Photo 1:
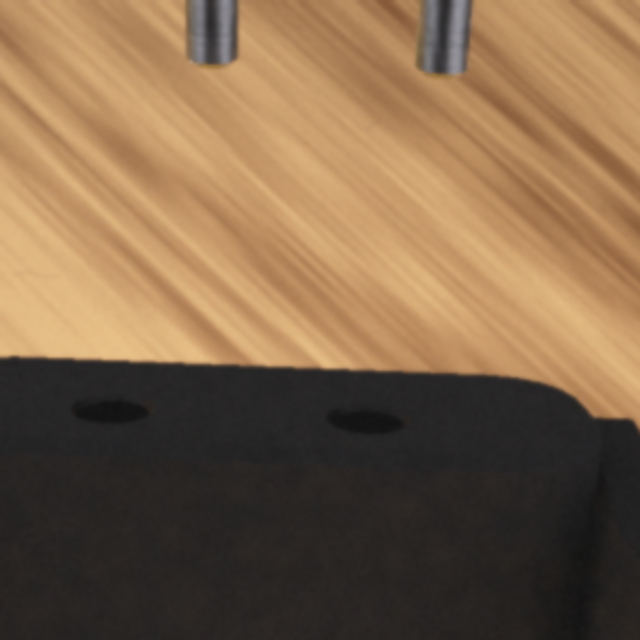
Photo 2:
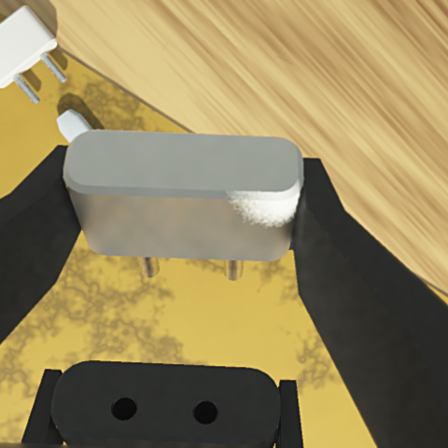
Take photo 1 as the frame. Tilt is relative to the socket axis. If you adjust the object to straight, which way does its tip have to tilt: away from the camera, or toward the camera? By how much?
Toward the camera, 7 degrees

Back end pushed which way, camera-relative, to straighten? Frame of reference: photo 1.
Away from the camera.

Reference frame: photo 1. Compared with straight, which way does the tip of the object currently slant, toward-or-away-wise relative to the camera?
Away from the camera

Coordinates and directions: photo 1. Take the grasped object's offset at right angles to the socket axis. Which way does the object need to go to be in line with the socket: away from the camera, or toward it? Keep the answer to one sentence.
It needs to go toward the camera.

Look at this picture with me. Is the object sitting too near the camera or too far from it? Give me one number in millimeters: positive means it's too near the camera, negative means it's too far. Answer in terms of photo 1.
-24.2 mm

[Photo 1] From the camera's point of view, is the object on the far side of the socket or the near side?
The far side

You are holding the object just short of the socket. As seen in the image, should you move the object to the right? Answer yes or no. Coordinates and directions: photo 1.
No
